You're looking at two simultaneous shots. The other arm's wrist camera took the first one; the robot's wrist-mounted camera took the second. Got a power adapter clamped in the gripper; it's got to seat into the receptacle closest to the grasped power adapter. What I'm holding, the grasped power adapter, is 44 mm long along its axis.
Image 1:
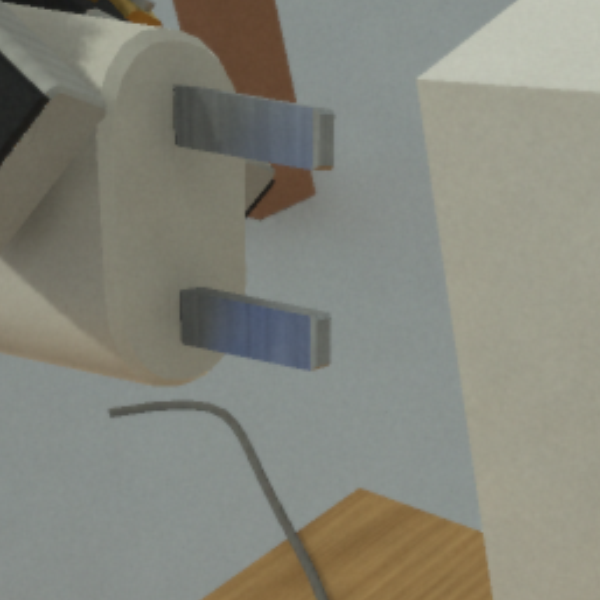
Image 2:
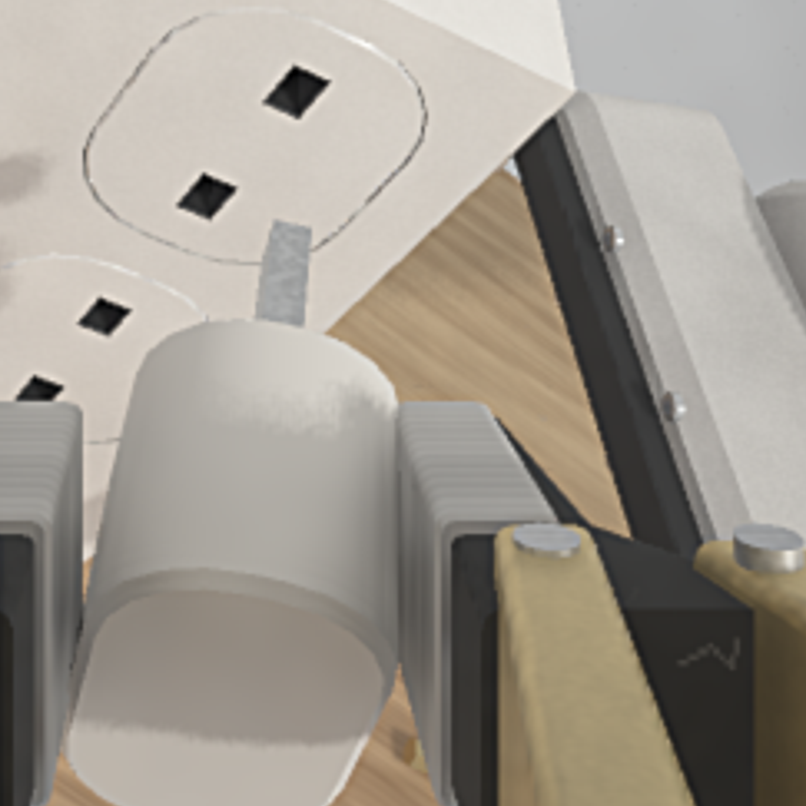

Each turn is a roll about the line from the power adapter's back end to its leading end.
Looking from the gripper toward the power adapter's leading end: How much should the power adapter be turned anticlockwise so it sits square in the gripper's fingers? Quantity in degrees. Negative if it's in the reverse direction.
11

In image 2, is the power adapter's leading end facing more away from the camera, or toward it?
away

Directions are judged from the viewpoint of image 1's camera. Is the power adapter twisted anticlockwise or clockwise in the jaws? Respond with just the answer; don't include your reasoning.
anticlockwise

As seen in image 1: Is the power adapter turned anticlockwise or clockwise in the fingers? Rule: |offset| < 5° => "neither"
anticlockwise
